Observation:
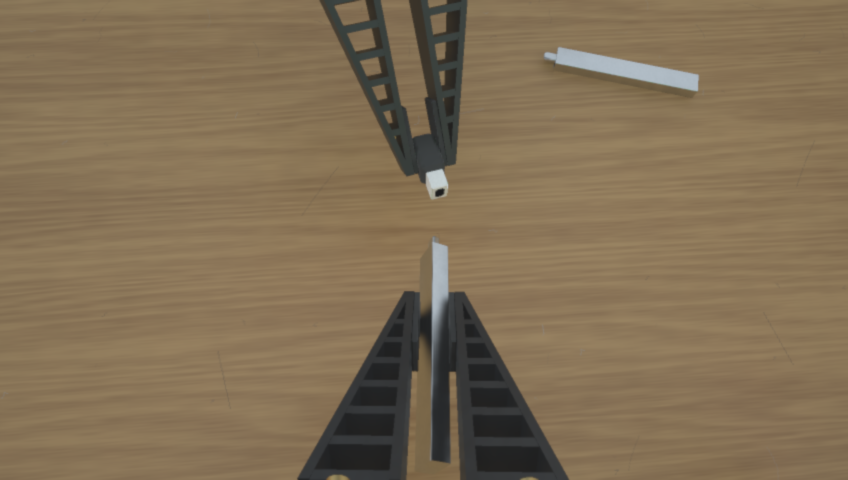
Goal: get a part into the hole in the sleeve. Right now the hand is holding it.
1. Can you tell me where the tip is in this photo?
[433, 239]
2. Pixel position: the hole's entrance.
[439, 192]
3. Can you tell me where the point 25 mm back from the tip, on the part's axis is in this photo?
[433, 299]
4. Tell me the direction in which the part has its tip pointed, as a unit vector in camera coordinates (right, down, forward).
[0.02, -0.77, 0.64]
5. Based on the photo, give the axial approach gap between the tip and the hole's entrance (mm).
16
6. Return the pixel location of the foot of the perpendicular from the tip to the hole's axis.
[453, 231]
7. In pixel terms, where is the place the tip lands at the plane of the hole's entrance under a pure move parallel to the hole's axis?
[420, 200]
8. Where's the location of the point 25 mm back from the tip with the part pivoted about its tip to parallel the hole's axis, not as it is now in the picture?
[456, 303]
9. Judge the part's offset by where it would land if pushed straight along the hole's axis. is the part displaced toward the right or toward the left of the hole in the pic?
toward the left
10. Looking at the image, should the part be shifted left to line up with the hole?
No
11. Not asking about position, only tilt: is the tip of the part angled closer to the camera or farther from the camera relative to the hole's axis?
farther
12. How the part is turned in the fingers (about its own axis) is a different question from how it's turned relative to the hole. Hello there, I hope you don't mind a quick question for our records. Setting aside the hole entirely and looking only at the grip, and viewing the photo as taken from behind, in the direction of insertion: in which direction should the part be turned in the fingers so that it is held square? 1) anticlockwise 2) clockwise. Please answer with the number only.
1
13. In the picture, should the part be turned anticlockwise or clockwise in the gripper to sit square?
anticlockwise
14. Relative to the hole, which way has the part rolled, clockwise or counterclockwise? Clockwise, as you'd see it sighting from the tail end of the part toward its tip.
clockwise
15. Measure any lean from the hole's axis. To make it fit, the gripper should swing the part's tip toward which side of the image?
Left
